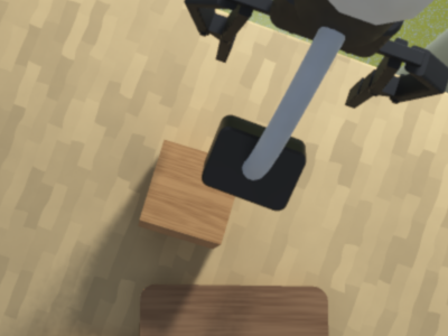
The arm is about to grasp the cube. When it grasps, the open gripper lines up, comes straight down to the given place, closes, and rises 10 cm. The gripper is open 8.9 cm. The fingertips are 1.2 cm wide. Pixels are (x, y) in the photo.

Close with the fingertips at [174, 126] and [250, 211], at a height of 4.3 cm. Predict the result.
A finger catches its edge, and pushes it aside.
